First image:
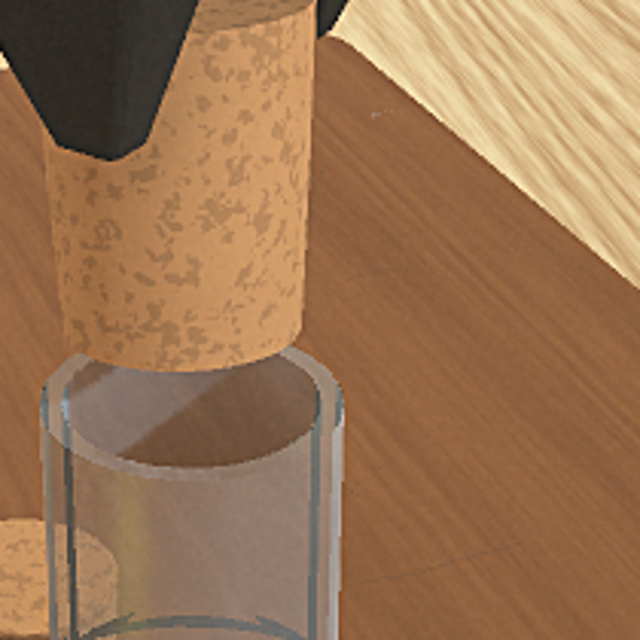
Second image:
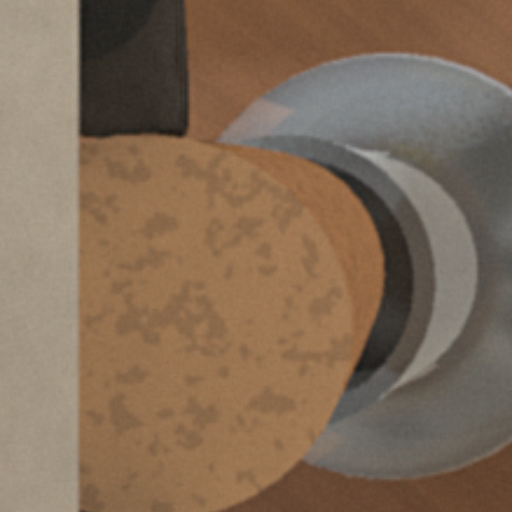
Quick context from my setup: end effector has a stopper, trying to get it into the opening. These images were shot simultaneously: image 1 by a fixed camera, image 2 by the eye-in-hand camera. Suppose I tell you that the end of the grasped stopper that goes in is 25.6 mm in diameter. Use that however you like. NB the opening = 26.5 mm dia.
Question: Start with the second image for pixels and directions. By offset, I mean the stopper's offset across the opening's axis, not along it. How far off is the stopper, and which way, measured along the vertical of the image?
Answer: 1 mm toward the top

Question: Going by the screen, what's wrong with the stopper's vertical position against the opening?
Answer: It's high

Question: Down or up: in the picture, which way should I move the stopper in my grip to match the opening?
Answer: down

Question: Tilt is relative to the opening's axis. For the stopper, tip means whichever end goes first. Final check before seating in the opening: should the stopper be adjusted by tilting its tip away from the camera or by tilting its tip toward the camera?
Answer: It should be adjusted by tilting its tip 4° toward the camera.

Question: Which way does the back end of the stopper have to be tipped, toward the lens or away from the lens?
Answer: Away from the lens

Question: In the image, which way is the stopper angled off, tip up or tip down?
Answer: Tip up

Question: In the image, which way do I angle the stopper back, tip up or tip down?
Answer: Tip down

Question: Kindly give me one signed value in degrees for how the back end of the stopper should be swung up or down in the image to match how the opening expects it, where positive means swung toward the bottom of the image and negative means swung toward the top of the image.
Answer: -6°
